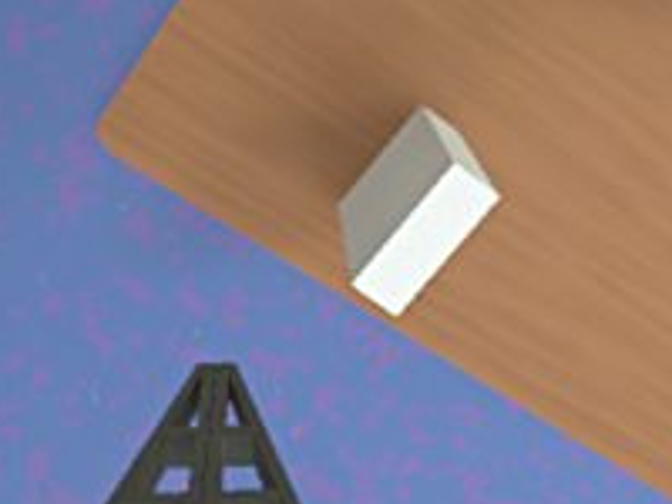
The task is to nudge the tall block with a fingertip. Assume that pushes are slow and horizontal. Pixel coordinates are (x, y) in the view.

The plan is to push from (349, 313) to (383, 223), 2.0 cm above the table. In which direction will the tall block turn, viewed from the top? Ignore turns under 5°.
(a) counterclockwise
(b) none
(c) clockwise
b
